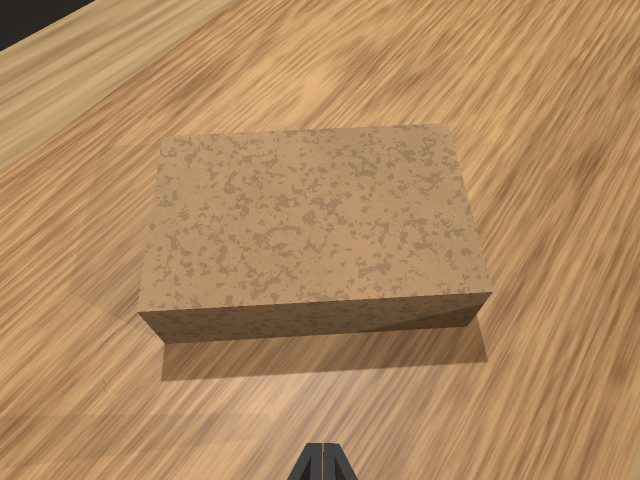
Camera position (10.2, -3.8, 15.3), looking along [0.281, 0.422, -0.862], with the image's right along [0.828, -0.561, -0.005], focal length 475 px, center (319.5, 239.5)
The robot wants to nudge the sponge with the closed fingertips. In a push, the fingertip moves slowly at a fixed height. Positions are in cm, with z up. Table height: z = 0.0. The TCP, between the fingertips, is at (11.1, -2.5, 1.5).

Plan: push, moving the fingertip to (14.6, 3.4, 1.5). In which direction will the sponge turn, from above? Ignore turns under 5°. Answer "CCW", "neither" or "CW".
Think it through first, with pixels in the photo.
The push goes from (322, 452) to (309, 233).
In the photo, it goes mostly up.
The center of mass is at (311, 229).
The push's line passes through the center of mass.
Pushing up, through the center of mass, slides it with almost no turn.
Answer: neither
